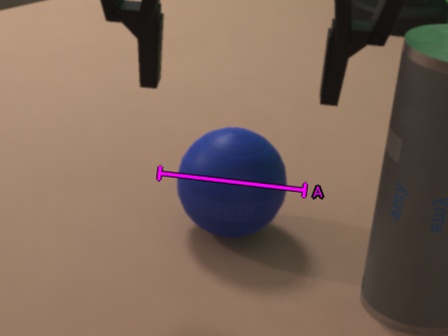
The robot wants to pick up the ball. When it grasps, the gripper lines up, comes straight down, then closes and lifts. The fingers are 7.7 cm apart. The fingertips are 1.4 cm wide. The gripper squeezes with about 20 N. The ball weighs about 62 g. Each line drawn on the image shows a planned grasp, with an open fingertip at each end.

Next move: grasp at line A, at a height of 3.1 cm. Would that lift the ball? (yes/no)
yes
